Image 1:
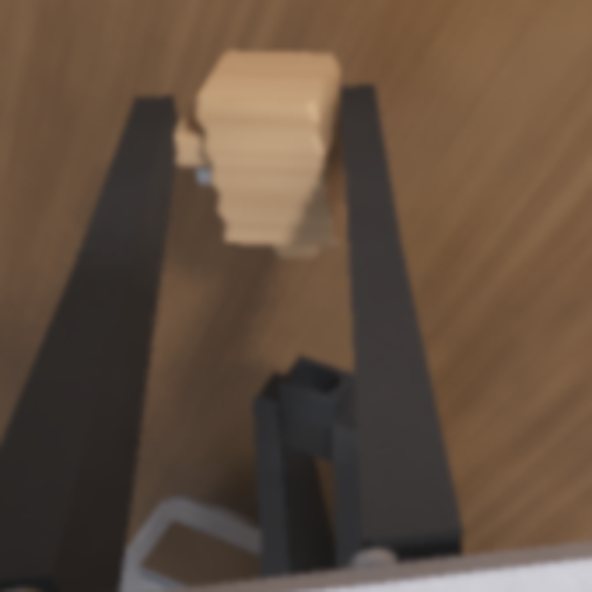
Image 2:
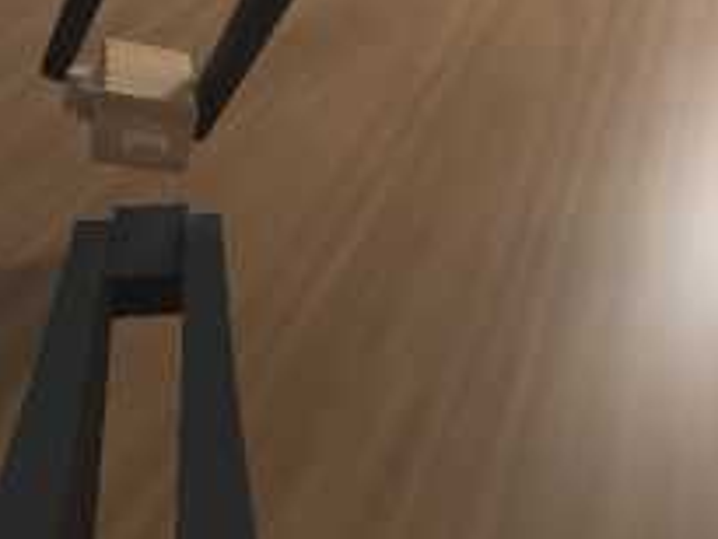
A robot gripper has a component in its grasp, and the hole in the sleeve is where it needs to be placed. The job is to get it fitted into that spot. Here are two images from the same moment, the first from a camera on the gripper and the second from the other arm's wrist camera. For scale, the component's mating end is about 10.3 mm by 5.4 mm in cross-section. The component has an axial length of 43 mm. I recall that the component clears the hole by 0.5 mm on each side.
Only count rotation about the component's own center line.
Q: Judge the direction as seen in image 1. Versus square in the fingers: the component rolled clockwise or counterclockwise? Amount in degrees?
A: 14° clockwise
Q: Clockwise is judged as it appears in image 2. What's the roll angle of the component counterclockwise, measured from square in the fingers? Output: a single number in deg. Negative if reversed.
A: 14
